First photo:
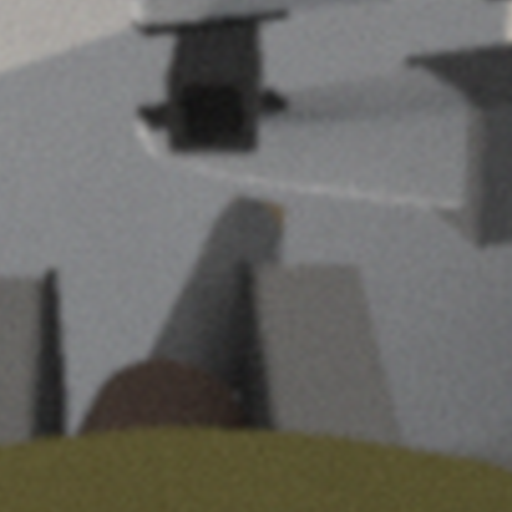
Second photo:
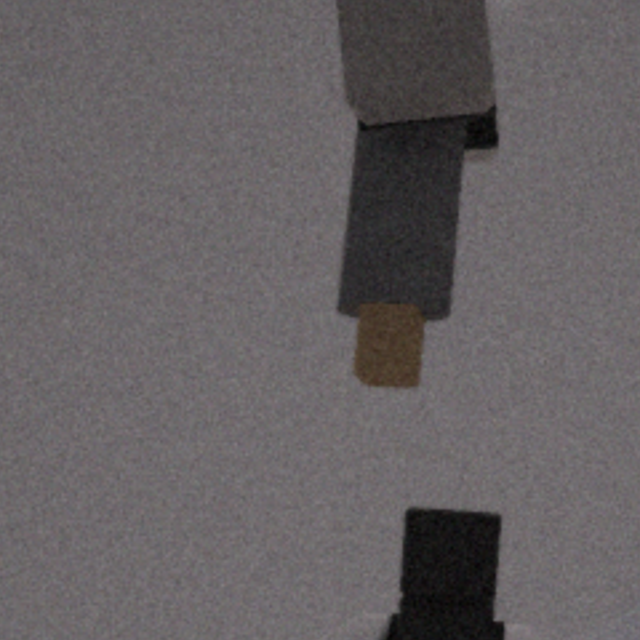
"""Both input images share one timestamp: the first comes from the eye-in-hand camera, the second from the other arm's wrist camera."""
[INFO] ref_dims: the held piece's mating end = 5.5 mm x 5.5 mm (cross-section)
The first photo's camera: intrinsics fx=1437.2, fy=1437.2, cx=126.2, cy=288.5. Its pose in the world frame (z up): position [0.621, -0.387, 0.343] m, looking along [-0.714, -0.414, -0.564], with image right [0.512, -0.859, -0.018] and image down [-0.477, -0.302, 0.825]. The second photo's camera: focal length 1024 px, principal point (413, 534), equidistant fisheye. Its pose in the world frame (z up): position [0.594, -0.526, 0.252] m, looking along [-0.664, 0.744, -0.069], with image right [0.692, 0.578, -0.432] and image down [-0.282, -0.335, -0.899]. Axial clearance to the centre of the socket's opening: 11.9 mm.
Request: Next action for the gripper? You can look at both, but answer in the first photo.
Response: Swing the held piece's back end 8.0 deg right, pivoting on its leading end. Turn it 9.1 deg counterclockwise, as seen from its back end. Move the held piece 5.5 mm left and 6.4 mm toward the camera. Then slide it straight in.
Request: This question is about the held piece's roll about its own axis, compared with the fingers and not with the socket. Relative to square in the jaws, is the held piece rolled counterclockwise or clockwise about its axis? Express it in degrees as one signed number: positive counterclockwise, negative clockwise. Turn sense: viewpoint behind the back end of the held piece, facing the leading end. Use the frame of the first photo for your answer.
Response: -7.9
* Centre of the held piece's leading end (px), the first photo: (255, 223)
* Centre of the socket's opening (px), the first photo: (211, 112)
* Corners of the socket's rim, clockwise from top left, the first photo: (179, 83), (241, 82), (243, 141), (182, 142)
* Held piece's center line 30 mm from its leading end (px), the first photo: (191, 376)
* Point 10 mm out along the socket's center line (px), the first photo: (205, 147)
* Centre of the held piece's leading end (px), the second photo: (386, 381)
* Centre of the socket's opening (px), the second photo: (454, 511)
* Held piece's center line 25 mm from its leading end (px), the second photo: (409, 141)
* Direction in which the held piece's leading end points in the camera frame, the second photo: [-0.09, 0.99, -0.08]
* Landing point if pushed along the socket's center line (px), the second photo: (377, 508)
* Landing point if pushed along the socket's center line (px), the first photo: (259, 177)
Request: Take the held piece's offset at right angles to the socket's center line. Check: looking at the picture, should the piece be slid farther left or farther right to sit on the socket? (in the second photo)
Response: Farther right
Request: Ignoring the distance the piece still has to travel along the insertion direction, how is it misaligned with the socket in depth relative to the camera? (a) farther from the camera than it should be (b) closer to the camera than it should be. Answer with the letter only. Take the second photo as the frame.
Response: b
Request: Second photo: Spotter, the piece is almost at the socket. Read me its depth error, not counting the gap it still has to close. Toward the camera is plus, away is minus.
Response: +4.2 mm
